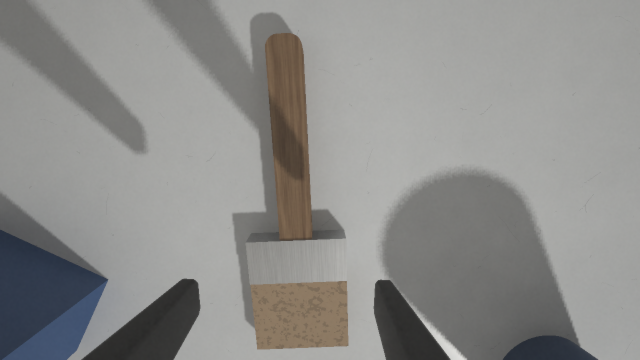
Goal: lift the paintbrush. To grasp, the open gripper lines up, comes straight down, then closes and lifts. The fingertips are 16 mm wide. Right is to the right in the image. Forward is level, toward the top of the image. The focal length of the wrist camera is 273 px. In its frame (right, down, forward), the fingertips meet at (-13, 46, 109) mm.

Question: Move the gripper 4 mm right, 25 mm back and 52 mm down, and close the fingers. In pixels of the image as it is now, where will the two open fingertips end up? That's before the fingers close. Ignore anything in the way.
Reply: (246, 279) and (362, 279)

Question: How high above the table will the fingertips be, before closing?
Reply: 4 mm

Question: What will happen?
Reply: It's held firmly, and lifts cleanly.
